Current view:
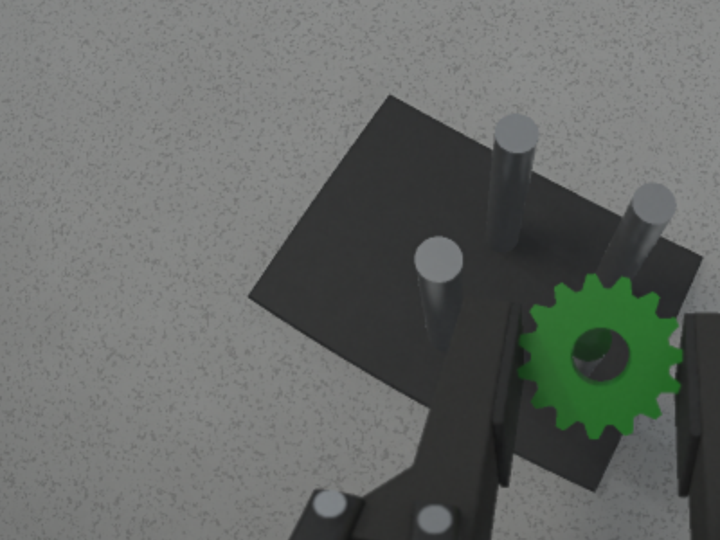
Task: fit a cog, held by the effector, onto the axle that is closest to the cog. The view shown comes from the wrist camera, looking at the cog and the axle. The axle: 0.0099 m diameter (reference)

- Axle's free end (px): (587, 337)
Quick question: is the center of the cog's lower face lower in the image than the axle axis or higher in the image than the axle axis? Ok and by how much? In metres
0.005 m lower
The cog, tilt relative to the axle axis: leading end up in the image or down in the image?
Up
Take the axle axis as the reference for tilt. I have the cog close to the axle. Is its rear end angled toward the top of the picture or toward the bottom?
Bottom
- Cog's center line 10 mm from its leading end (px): (601, 356)
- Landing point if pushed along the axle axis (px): (596, 360)
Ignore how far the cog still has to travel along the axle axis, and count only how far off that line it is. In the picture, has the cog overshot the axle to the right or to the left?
It has overshot to the right.
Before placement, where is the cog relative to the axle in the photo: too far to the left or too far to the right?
It's too far to the right.
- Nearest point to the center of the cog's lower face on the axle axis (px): (591, 331)
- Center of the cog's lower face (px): (601, 354)
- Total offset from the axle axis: 0.005 m
